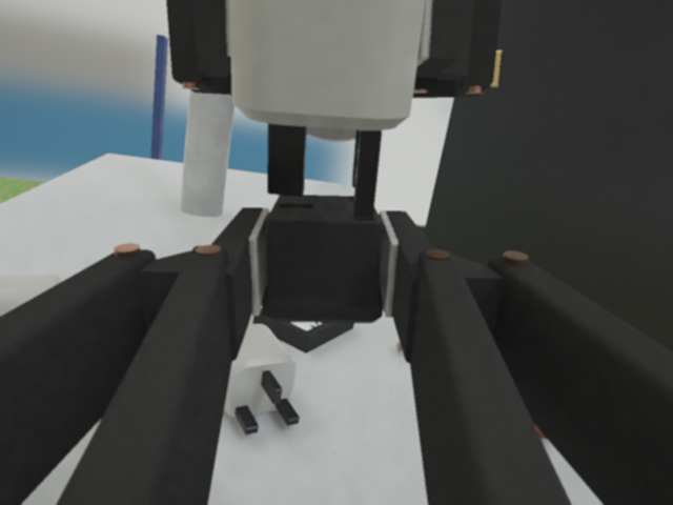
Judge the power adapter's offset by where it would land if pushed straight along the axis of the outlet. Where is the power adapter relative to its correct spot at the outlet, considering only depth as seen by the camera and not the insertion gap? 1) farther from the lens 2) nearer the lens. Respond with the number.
2
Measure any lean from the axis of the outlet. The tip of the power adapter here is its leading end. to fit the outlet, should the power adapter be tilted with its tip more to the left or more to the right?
right
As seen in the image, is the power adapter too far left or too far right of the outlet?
Too far left
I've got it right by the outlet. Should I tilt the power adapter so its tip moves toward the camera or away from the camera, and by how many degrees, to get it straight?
Tip toward the camera, 6°
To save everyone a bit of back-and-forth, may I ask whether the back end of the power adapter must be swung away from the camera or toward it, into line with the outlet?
Away
